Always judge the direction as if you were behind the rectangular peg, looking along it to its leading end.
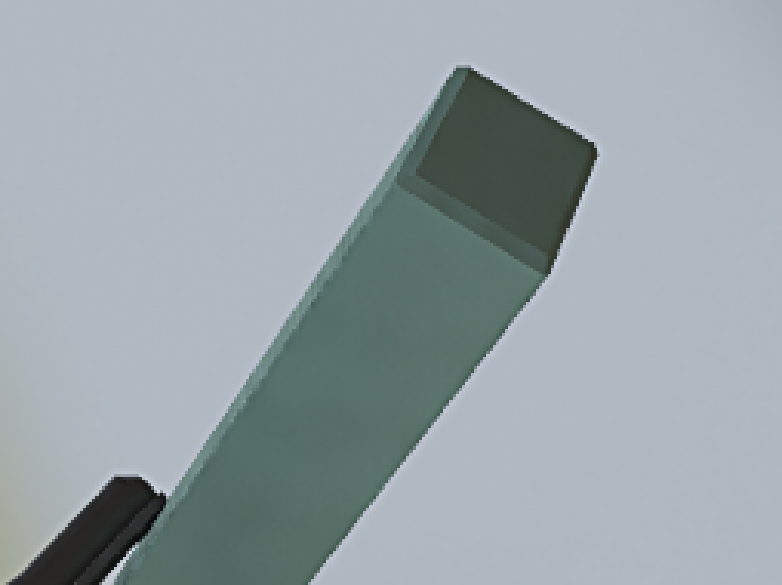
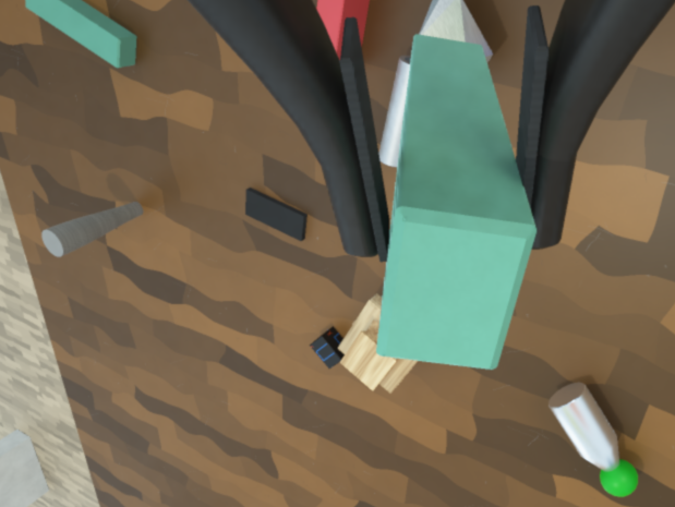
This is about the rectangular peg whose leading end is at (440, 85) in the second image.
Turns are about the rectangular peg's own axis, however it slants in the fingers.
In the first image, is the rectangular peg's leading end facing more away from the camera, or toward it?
Toward

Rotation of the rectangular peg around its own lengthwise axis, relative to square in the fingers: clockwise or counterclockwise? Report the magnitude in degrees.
Clockwise, 12°
